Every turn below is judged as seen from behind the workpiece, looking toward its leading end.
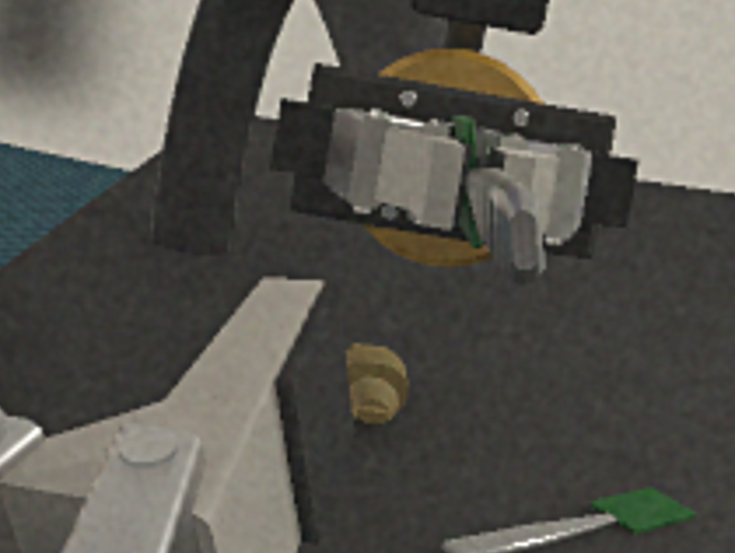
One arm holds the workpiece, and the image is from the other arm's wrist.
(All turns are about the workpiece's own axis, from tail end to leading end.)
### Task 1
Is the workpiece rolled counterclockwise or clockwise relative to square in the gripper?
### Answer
clockwise
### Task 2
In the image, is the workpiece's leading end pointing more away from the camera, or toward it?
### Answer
toward
